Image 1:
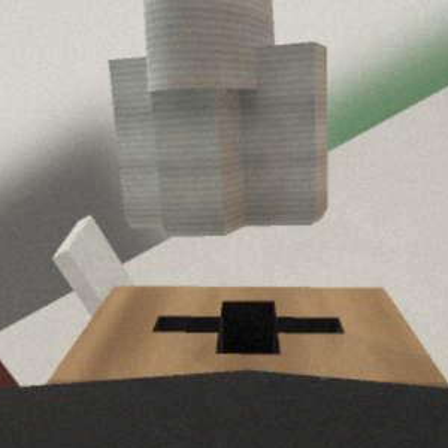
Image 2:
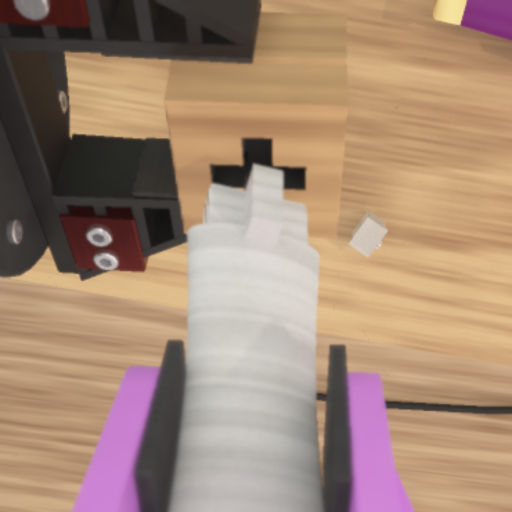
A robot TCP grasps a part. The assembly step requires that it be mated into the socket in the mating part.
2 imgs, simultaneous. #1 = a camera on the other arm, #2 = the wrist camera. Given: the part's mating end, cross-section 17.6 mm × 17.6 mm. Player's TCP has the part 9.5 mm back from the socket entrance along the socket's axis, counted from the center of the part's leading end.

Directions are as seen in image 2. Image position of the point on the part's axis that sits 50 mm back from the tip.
[250, 438]
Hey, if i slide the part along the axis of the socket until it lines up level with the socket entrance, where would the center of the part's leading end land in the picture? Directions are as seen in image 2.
[258, 168]
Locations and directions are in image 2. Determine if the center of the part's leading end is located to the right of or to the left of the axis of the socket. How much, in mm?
0 mm
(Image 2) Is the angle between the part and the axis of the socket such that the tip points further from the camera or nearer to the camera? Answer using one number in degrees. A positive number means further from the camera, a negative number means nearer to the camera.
3.4
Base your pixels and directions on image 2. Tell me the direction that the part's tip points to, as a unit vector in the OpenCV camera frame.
[-0.02, -0.82, 0.57]
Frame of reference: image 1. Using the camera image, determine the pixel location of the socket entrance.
[248, 324]
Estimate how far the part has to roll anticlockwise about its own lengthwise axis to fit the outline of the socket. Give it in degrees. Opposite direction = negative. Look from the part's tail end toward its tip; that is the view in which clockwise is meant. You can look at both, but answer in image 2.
15.9
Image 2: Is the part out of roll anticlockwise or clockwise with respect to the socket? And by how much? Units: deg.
clockwise, 15.9°
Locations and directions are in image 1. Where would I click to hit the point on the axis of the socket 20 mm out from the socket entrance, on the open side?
[250, 95]
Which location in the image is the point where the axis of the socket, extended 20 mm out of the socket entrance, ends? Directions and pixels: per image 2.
[252, 256]
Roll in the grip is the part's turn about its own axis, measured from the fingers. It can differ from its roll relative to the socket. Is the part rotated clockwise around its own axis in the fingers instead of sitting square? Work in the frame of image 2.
yes
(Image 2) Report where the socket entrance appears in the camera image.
[258, 177]
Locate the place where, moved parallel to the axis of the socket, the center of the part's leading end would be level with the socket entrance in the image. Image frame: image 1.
[227, 324]
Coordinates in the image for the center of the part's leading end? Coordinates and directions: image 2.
[255, 204]
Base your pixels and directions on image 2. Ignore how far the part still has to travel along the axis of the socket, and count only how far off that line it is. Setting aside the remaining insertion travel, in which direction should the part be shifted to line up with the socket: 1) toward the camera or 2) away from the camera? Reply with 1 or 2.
2
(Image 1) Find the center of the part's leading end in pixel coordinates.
[226, 223]
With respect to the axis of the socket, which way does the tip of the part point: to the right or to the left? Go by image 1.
right
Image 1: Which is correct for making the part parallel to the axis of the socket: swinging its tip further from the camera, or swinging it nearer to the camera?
further
